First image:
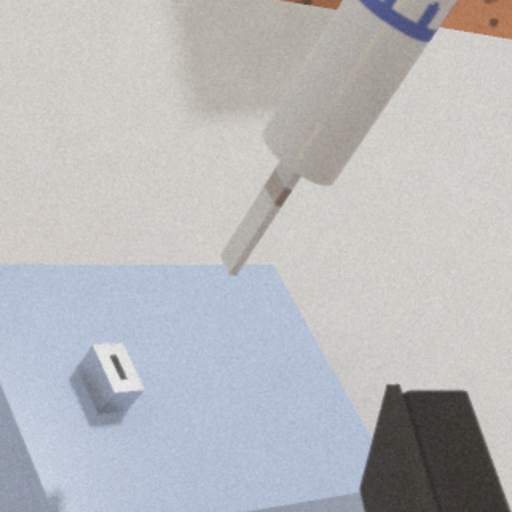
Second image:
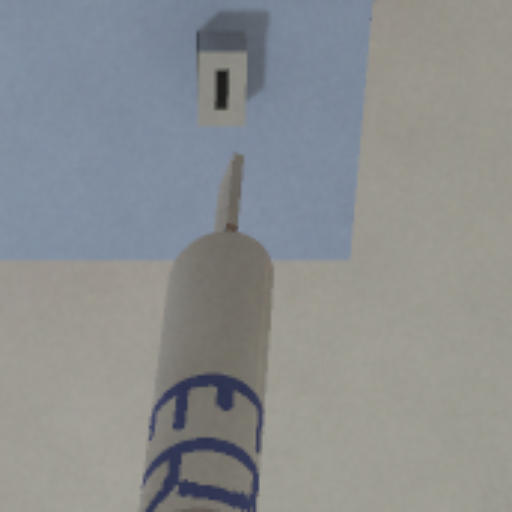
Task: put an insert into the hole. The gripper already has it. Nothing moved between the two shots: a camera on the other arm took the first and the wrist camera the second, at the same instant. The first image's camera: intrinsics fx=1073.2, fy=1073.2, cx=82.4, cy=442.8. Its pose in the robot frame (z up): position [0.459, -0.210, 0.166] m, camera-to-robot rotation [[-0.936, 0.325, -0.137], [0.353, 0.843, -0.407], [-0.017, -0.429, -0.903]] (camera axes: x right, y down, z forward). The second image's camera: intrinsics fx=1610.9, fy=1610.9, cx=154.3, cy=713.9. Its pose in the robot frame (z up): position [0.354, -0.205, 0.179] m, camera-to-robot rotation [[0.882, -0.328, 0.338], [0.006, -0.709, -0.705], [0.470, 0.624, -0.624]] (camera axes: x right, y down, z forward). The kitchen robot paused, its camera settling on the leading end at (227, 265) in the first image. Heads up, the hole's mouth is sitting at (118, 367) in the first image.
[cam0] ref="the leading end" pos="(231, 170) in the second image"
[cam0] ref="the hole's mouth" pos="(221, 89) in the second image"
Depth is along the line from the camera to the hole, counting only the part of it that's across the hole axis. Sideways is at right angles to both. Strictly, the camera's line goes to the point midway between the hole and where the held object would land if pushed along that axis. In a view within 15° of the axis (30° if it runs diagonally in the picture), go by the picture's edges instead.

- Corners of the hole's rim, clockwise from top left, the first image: (109, 355), (116, 354), (128, 379), (120, 379)
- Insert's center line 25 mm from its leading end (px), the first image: (359, 61)
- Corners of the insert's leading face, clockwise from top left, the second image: (233, 151), (244, 154), (229, 188), (218, 185)
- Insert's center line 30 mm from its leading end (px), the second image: (206, 423)
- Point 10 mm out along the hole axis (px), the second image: (224, 136)
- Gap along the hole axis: 24 mm
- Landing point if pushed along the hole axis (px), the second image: (224, 52)
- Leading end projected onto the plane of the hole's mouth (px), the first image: (128, 390)
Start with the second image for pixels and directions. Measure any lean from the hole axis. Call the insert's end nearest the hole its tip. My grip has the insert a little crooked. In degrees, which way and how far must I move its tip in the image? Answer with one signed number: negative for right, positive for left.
6°
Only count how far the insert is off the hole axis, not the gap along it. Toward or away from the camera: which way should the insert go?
Away from the camera
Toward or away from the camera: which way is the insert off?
Toward the camera
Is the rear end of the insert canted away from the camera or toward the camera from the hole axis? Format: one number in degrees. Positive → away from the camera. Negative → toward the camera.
10
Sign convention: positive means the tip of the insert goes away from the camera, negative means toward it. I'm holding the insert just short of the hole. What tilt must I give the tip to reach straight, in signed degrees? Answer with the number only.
10
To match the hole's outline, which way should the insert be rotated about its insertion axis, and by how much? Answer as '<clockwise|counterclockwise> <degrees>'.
counterclockwise 19
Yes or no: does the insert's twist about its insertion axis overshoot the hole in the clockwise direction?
Yes
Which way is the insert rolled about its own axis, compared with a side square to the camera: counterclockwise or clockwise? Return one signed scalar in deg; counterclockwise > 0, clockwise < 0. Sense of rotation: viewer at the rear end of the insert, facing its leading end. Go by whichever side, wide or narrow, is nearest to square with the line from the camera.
-16
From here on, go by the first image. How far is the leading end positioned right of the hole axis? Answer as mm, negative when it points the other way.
3
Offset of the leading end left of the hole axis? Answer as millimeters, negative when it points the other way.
-3
